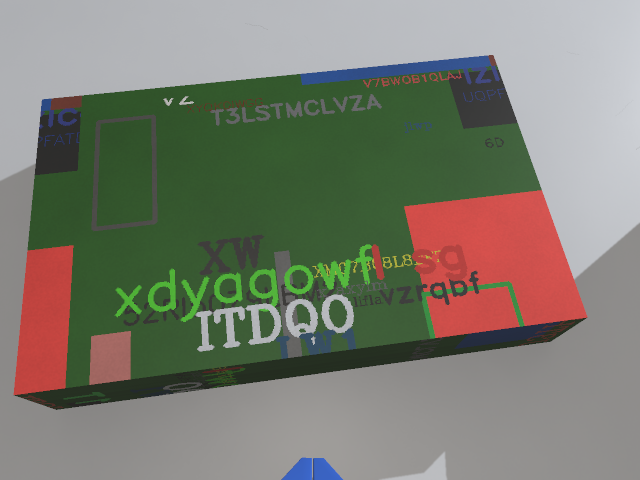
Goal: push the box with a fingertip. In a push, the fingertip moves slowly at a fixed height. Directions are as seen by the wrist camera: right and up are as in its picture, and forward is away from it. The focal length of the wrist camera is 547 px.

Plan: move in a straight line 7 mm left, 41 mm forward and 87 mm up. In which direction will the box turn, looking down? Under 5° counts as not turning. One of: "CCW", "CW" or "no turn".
no turn
